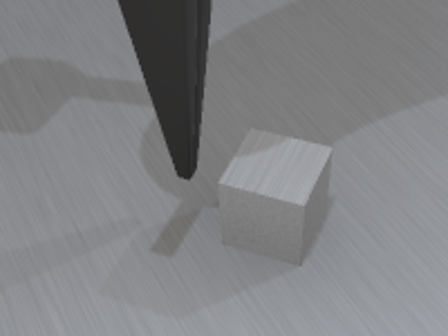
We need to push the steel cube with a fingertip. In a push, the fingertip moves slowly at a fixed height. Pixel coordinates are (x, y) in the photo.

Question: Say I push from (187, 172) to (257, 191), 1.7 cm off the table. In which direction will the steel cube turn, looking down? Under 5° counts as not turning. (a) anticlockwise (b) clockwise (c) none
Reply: c
